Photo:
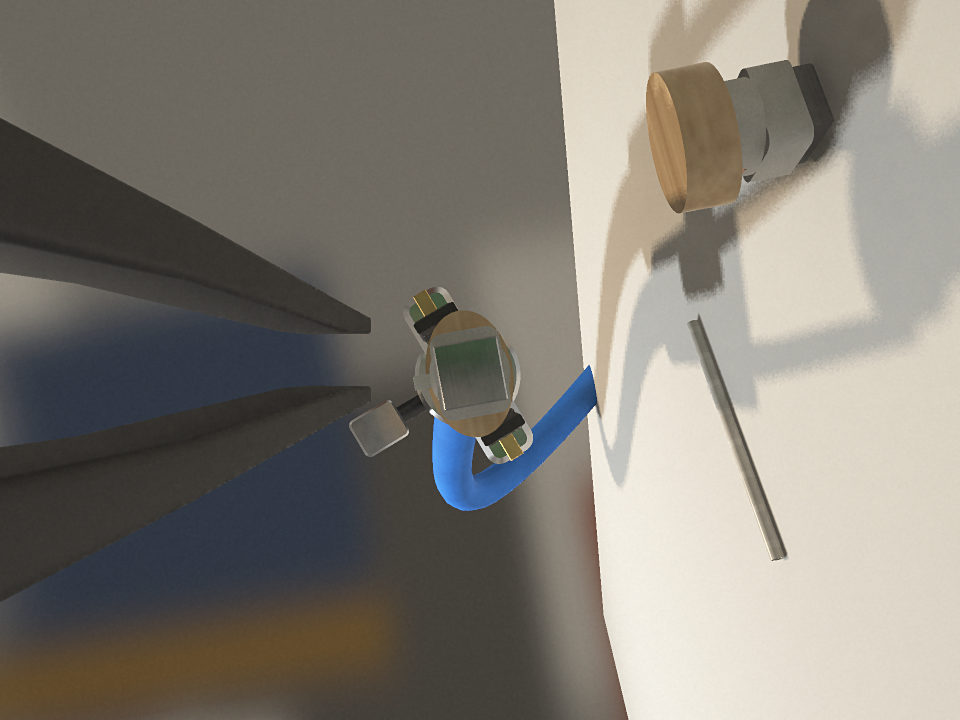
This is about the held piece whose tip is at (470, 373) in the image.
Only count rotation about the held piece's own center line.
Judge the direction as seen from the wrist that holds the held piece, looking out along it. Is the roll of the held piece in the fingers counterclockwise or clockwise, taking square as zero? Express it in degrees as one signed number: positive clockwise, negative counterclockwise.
-21
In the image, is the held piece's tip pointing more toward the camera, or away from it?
Toward
